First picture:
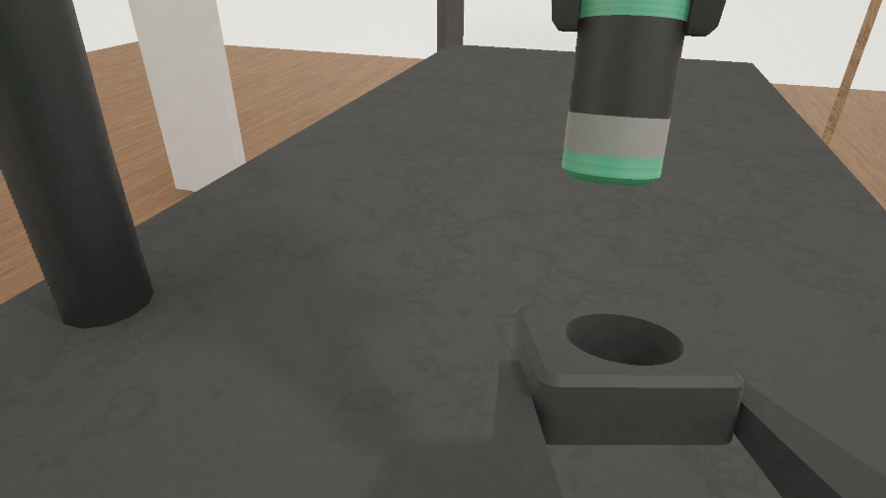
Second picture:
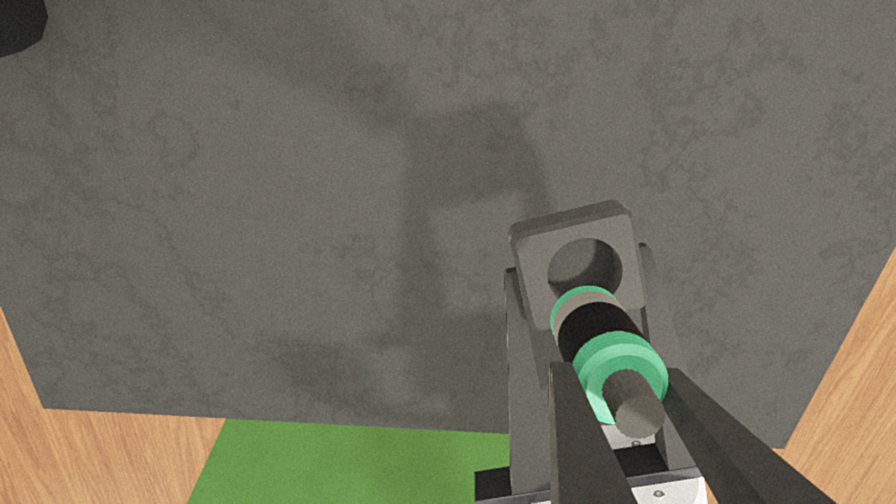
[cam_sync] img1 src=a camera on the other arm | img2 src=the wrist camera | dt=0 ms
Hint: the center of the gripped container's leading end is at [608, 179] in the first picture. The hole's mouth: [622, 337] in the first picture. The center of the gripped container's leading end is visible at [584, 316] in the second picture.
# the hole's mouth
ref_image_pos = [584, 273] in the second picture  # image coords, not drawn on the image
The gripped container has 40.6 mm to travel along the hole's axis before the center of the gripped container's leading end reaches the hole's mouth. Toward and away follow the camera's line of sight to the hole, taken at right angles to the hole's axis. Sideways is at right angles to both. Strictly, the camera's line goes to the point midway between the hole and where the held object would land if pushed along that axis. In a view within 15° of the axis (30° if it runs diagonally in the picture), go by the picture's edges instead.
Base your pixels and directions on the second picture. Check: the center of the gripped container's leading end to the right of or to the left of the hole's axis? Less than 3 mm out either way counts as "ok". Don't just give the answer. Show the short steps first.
Leading end at [584, 316], hole at [584, 273]
Gap along the axis ≈ 40.6 mm
Pushed straight in, it lands at [564, 273]
Its miss has a component of 18.1 px to the left
Scale that way ≈ 2.59 px/mm
Offset = 18.1 / 2.59 = 7.0 mm
Answer: Left

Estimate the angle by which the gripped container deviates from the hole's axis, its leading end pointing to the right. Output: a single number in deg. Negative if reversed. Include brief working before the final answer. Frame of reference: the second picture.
Leading end at [584, 316]
50 mm back along its center line: [632, 402]
If it were straight, that would be at [626, 405]
The difference has a component of 6.3 px to the right
At about 4.28 px/mm, that's 6.3 / 4.28 = 1.5 mm
Its back end leans asin(1.5 / 50) = 2° that way, so its leading end points to the left
Answer: -2

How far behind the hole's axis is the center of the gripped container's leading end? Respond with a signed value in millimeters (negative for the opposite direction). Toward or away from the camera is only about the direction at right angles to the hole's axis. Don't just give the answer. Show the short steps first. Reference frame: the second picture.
The second picture: leading end at [584, 316], hole at [584, 273]
The first picture: leading end at [608, 179], hole at [622, 337]
Let g be the gap along the axis, d the offset away from the second picture's camera, and s the offset to the right in the second picture
s ≈ -7.0 mm
In the second picture it looks 12.0 mm out along the axis: 0.39 g + 0.92 d + 0.04 s = 12.0
In the first picture it looks 36.5 mm out along the axis: 0.91 g - 0.33 d + 0.25 s = 36.5
Solving: g = 40.6 mm, d = -3.9 mm
Answer: -3.9
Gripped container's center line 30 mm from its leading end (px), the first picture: [627, 46]
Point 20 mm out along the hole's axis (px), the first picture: [632, 263]
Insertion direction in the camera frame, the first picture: [-0.03, 0.96, 0.29]
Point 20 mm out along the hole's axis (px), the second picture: [595, 293]
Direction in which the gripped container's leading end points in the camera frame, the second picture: [0.00, -0.29, 0.96]
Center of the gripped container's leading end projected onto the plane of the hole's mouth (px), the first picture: [590, 333]
